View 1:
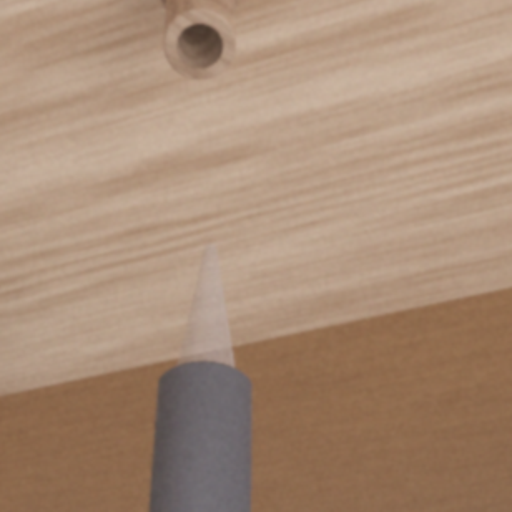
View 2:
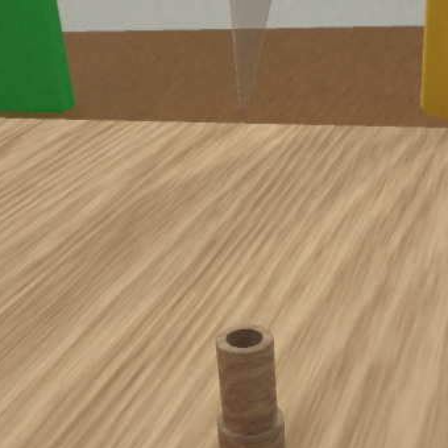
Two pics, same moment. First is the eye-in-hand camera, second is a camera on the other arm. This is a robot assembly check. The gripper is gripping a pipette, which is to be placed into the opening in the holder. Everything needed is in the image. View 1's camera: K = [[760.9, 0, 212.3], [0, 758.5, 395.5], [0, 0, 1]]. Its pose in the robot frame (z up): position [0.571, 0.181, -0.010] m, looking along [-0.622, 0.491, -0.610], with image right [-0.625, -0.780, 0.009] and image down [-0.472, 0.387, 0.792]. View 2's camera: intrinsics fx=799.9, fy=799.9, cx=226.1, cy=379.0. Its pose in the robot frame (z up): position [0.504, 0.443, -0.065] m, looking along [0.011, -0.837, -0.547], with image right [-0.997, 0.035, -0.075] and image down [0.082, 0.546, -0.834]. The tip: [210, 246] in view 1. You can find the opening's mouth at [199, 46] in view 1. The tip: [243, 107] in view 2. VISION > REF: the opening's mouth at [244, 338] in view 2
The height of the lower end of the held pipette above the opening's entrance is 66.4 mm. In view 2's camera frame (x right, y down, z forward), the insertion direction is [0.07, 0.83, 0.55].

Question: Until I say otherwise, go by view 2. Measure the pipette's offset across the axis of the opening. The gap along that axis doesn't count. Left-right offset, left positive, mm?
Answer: -4.0 mm
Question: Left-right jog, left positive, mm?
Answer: 4.0 mm
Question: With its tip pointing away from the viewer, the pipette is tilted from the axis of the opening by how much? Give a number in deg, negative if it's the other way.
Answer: 8.2
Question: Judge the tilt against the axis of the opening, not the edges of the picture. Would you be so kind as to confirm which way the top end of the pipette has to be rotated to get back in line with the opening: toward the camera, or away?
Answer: Away
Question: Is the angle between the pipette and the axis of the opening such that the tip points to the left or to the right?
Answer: left
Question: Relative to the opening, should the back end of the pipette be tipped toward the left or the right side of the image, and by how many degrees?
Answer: Toward the left side, 7.0 degrees
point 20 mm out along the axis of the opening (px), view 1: [199, 93]
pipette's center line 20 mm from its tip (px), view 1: [206, 338]
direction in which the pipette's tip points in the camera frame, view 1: [0.03, -0.89, 0.46]
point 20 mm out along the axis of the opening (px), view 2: [239, 276]
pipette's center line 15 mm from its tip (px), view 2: [247, 45]
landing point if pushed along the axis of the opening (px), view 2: [257, 337]
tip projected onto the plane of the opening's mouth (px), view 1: [208, 60]
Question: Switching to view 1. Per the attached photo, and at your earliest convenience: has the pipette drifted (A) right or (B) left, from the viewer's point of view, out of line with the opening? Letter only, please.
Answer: A
